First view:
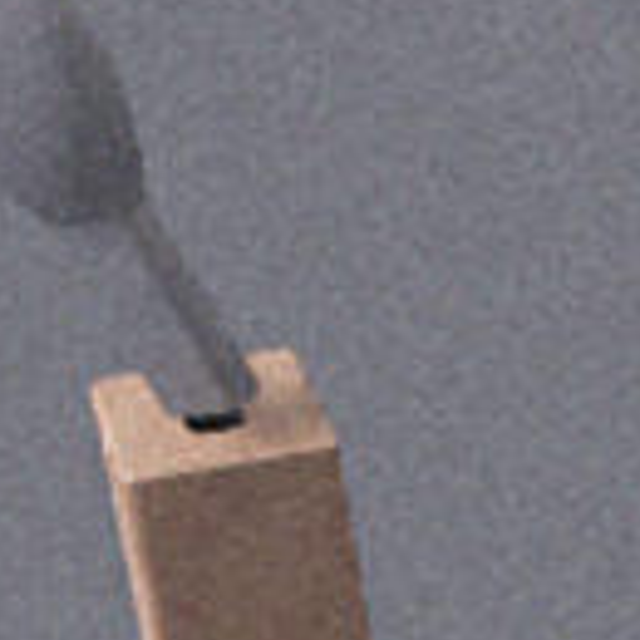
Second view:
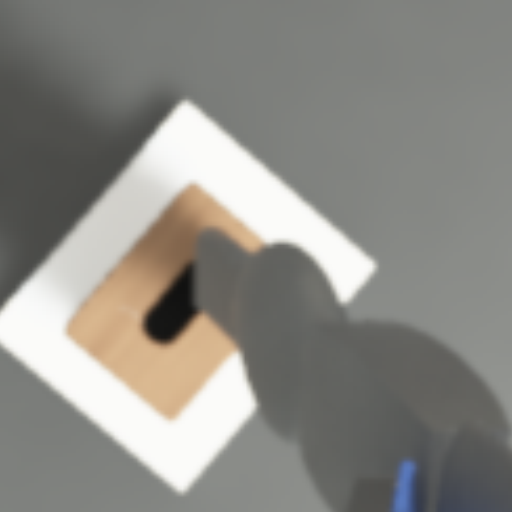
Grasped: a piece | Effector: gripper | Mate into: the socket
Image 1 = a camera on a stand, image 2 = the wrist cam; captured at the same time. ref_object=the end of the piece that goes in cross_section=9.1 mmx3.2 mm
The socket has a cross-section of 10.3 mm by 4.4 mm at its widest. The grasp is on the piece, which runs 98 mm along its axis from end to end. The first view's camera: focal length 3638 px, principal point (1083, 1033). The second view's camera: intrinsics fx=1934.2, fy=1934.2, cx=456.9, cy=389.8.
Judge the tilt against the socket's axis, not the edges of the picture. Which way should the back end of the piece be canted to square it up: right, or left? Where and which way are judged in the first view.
It should be canted right.

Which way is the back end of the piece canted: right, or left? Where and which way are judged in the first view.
It's canted left.

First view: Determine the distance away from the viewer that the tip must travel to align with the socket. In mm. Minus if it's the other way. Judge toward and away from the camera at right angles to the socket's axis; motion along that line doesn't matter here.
4.4

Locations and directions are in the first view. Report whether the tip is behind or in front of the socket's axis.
in front

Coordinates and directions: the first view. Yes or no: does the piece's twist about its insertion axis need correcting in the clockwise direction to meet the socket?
Yes
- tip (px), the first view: (214, 402)
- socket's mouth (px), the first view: (210, 409)
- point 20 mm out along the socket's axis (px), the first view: (157, 136)
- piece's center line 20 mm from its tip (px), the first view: (62, 156)
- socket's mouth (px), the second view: (182, 302)
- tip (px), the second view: (209, 268)
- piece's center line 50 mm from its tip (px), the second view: (374, 418)
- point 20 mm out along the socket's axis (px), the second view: (181, 305)
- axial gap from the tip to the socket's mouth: 2.0 mm
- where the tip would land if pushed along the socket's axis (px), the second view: (209, 268)
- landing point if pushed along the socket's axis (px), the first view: (220, 429)
